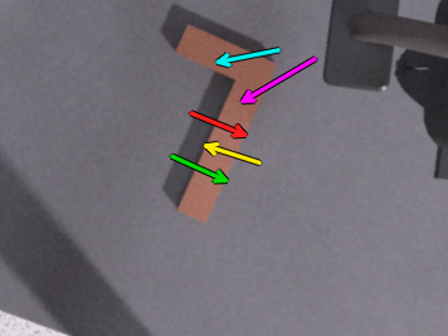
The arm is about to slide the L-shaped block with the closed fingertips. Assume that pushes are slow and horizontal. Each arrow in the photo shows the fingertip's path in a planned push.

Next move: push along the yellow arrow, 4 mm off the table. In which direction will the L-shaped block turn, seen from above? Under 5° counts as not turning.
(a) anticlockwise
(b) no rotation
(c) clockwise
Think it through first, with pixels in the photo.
The push goes from (259, 162) to (206, 145).
In the photo, it goes mostly left.
The center of mass is at (222, 113).
The push's line passes below the center of mass.
Pushing left, below the center of mass, turns it clockwise.
Answer: c
